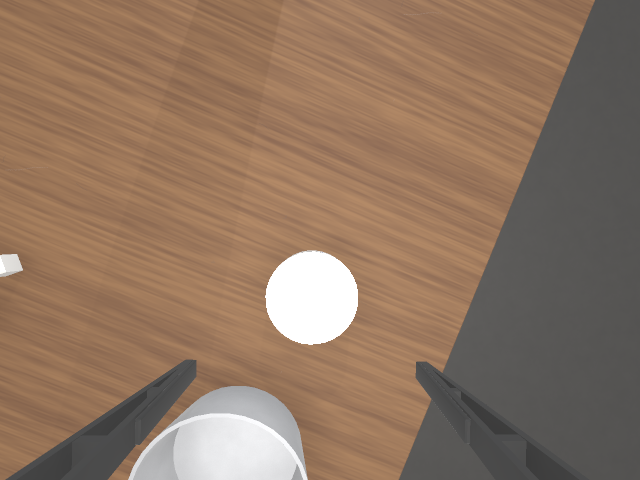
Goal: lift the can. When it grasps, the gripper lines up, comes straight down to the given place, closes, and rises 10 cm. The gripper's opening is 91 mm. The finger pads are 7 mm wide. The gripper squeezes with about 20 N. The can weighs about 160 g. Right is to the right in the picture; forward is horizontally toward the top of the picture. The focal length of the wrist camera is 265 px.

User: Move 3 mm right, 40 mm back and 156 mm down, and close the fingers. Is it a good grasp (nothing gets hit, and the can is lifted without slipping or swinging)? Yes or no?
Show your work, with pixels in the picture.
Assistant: Open fingertips: (267, 331) and (357, 332)
Their height above the table: 11 mm
Way in: clear.
The fingers overlap it by 24 mm from their tips.
They meet a corner or a slope.
That's too steep for friction to hold.
Answer: No

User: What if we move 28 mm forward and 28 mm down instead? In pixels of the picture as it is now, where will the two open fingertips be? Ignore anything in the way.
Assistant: (219, 287) and (394, 290)

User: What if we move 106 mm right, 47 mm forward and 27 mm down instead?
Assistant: (423, 249) and (591, 253)
